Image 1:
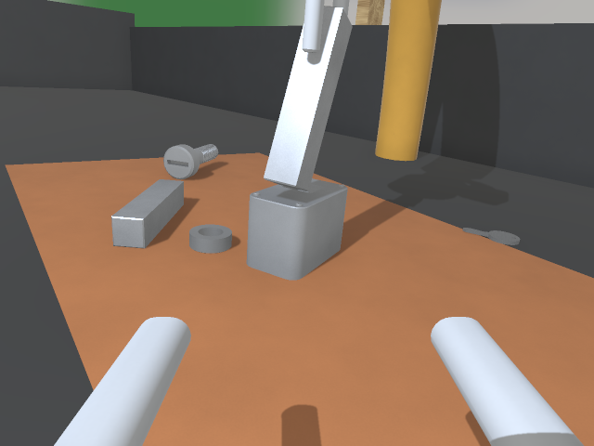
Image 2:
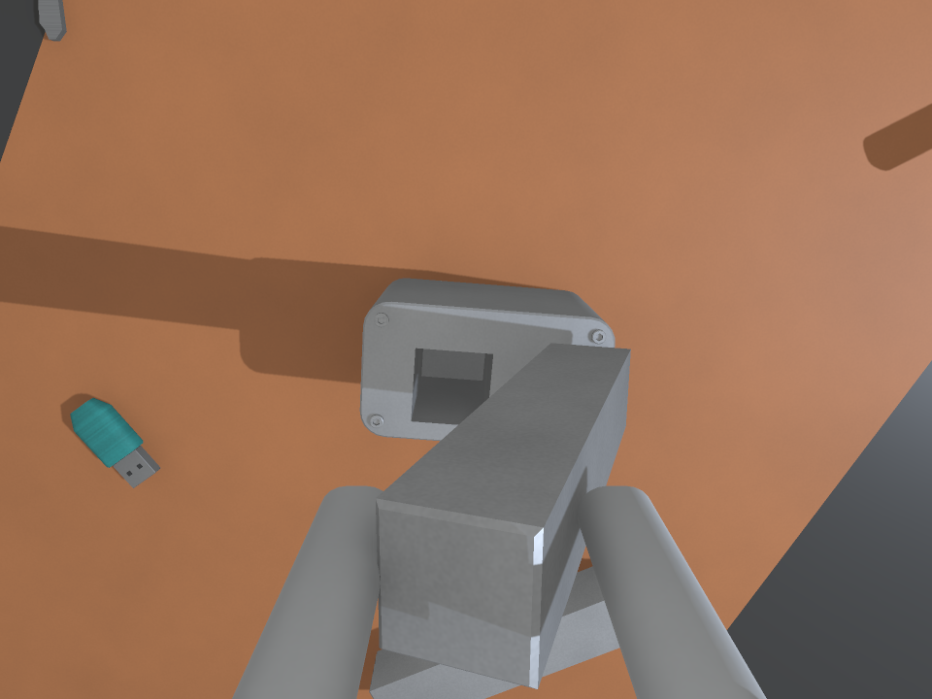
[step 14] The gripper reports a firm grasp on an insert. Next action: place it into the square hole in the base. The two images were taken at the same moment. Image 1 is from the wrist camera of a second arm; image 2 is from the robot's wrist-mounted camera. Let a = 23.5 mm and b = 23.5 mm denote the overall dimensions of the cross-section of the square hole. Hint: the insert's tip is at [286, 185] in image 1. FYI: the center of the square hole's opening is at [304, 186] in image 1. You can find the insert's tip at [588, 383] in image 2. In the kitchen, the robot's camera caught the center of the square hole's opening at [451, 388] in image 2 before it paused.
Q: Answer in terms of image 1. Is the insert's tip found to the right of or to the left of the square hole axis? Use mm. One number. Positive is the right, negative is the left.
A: -12.1
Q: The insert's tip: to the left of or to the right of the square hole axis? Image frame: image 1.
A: left
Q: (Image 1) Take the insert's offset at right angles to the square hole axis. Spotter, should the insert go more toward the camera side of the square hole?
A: No
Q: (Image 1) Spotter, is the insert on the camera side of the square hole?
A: Yes
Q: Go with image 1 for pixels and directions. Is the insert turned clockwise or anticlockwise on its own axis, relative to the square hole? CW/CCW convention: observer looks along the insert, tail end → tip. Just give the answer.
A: anticlockwise
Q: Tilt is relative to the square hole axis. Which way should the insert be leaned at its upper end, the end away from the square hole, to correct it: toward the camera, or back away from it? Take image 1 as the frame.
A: Toward the camera
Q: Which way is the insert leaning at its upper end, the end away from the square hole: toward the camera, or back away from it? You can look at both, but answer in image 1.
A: Back away from it
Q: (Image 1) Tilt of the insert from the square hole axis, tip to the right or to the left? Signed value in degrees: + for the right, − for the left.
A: -10
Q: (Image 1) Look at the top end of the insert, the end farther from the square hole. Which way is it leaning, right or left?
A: Right
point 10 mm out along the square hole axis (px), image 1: [305, 173]
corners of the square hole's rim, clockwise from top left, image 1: [281, 186], [298, 180], [325, 187], [310, 193]
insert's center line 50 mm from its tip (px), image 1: [306, 108]
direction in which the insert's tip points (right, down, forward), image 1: [-0.26, 0.97, 0.04]
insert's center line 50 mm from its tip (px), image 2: [551, 441]
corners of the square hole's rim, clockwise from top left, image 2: [415, 348], [493, 354], [486, 427], [410, 421]
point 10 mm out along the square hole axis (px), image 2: [450, 399]
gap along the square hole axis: 9.7 mm
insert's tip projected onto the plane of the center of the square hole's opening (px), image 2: [582, 373]
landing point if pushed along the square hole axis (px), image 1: [285, 200]
